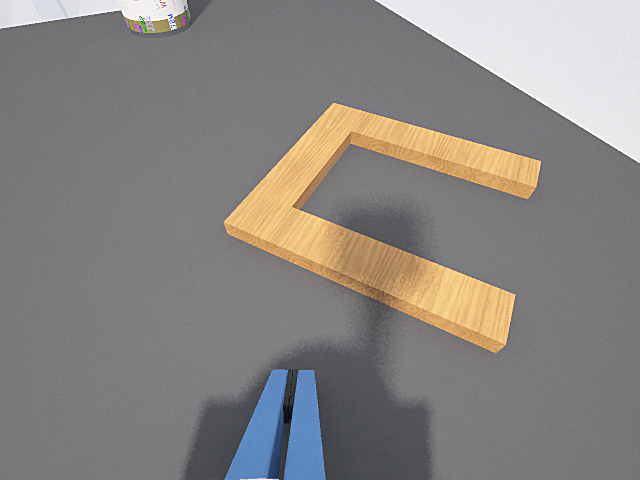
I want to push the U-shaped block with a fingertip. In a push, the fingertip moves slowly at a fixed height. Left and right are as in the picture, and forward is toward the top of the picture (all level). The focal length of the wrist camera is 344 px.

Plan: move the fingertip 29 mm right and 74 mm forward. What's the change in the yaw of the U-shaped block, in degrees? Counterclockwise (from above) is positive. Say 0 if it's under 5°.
0

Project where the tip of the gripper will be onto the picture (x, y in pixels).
(353, 237)

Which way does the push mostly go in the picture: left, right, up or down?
up
